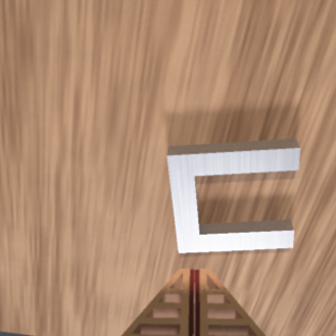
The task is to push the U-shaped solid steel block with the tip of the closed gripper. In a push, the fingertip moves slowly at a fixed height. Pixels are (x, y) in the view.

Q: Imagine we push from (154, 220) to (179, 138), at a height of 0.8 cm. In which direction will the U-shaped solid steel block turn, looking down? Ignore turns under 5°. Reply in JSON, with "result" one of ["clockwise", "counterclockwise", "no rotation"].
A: {"result": "clockwise"}
